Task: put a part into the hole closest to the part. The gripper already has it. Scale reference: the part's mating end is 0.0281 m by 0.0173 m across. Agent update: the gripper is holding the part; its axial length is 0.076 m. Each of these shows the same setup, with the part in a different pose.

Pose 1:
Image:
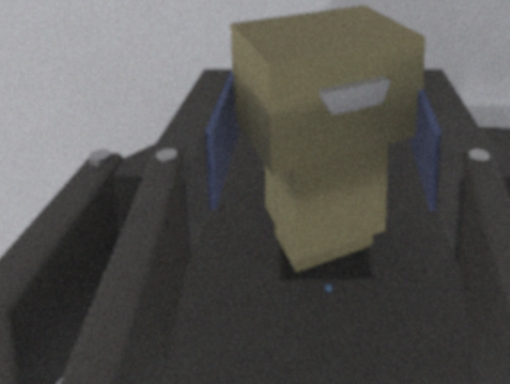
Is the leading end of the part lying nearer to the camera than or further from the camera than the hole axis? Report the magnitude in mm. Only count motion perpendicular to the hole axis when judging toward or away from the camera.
Further, 2.2 mm

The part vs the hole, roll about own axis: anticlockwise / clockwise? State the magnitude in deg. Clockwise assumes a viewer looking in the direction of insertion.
Anticlockwise, 21°

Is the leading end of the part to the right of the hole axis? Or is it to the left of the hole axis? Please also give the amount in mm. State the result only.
Left, 1.1 mm

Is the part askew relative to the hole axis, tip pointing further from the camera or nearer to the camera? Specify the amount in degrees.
Nearer, 10°

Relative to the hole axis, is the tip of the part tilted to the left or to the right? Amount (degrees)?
Right, 6°

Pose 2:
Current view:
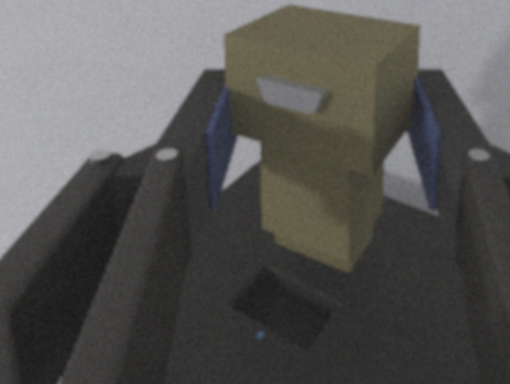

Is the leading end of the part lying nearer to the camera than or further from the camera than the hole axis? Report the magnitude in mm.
Further, 13.4 mm

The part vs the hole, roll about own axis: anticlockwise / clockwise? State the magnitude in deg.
Anticlockwise, 2°

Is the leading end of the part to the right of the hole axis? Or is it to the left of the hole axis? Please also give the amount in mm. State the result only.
Right, 12.5 mm

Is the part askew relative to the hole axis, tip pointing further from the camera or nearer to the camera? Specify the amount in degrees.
Nearer, 2°

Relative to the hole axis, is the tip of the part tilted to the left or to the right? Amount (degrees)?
Right, 1°

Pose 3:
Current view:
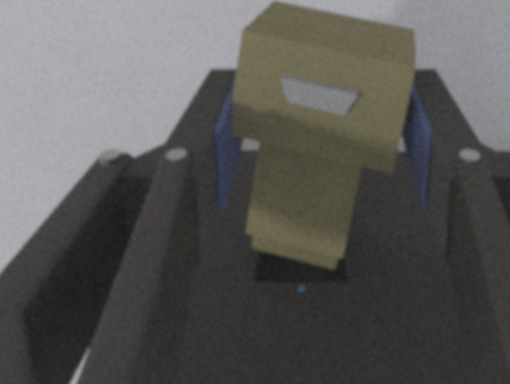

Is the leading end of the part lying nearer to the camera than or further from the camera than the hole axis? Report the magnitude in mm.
Further, 3.7 mm

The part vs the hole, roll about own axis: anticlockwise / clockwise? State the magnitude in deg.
Clockwise, 9°

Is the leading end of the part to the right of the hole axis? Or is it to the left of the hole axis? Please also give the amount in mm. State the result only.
Left, 1.6 mm

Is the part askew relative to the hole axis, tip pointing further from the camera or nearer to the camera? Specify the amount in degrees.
Nearer, 1°

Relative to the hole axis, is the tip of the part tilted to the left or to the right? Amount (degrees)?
Left, 9°

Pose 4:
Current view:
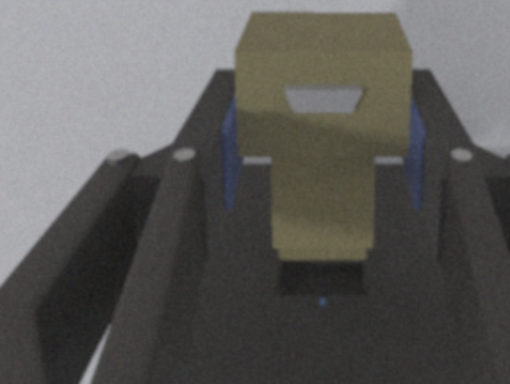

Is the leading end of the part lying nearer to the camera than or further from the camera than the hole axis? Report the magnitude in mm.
0.0 mm

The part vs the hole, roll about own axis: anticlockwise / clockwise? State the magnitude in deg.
0°

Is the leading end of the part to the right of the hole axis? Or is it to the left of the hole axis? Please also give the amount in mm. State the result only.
0.0 mm

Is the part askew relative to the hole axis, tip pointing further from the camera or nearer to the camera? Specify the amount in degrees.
0°

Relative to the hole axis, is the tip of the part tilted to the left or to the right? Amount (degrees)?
0°

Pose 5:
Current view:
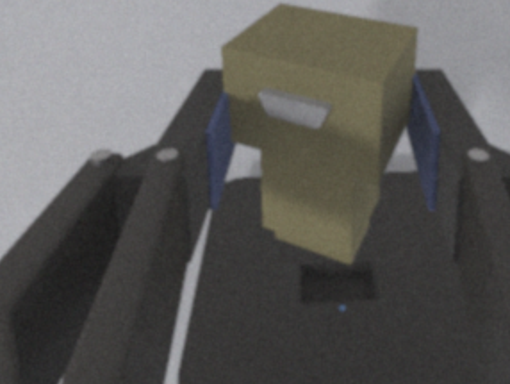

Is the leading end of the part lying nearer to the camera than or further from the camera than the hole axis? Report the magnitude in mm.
Nearer, 10.6 mm

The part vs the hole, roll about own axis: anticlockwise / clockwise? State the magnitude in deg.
Clockwise, 27°

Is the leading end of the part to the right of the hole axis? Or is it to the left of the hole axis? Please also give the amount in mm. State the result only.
Left, 6.2 mm

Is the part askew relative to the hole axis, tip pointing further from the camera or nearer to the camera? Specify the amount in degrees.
Further, 4°

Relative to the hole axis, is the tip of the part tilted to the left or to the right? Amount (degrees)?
0°
